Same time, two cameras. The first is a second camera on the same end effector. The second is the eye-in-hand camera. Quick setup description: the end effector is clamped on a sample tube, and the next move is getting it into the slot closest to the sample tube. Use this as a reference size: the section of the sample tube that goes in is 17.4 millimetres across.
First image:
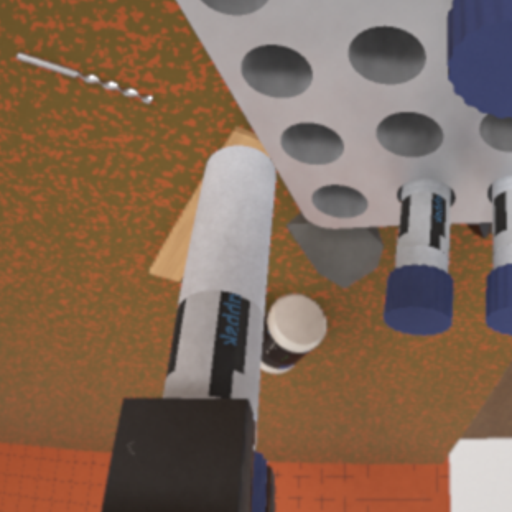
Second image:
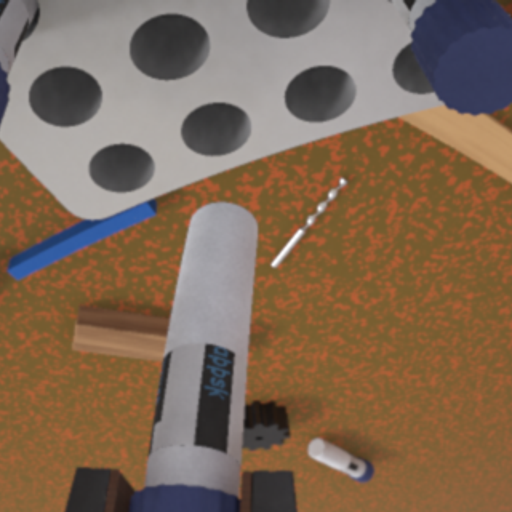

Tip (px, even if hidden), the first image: (241, 170)
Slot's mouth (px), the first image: (276, 72)
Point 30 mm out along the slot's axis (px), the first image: (253, 148)
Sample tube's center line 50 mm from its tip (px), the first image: (216, 344)
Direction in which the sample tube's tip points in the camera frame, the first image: [-0.01, -0.85, 0.53]
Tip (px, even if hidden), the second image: (224, 226)
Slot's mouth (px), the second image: (216, 130)
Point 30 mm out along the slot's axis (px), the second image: (223, 200)
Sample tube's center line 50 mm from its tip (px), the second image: (201, 395)
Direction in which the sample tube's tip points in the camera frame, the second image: [-0.01, -0.85, 0.53]
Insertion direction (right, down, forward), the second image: [-0.18, -0.90, 0.40]
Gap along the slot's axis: 37.7 mm
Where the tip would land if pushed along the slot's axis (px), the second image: (215, 134)
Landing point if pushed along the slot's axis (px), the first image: (271, 71)
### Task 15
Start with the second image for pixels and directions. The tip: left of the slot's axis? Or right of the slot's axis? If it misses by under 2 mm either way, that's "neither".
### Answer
neither
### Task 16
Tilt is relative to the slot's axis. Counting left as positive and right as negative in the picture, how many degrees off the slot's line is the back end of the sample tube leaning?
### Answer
9.8°
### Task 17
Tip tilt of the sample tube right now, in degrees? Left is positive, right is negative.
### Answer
-9.8°
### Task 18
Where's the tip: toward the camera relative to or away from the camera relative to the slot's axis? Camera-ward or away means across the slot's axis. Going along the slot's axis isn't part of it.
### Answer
Away
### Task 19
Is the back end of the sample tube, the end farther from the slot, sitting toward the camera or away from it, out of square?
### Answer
Toward the camera
